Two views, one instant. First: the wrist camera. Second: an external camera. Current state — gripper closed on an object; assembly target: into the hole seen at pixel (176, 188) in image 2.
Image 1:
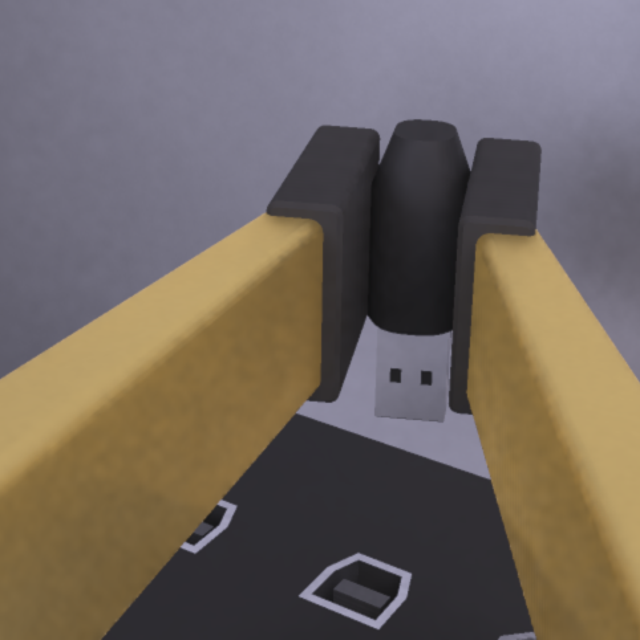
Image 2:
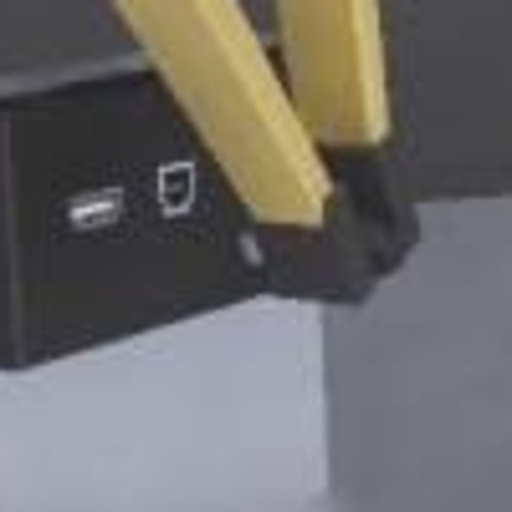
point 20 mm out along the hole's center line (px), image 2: (254, 194)
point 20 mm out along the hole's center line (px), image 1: (366, 438)
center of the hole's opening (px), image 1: (362, 587)
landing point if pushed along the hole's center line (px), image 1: (406, 544)
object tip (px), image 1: (412, 404)

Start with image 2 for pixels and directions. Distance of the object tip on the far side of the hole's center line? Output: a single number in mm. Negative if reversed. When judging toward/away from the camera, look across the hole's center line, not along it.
+1.7

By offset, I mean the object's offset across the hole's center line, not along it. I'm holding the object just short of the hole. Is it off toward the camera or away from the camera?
It's off away from the camera.

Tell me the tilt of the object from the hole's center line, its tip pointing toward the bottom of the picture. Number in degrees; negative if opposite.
0
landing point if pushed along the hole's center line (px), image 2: (177, 234)
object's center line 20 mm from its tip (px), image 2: (335, 248)
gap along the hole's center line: 19.7 mm
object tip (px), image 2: (254, 241)
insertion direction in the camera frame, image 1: [-0.06, 0.94, 0.33]
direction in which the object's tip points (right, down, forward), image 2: [-0.78, -0.10, 0.61]

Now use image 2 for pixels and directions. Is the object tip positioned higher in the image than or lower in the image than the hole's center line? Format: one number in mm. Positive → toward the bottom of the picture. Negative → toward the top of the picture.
+9.4
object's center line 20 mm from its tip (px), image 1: (420, 248)

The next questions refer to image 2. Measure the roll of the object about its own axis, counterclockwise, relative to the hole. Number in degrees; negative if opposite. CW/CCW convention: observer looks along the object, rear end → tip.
+23

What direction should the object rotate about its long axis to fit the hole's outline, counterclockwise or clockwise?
clockwise
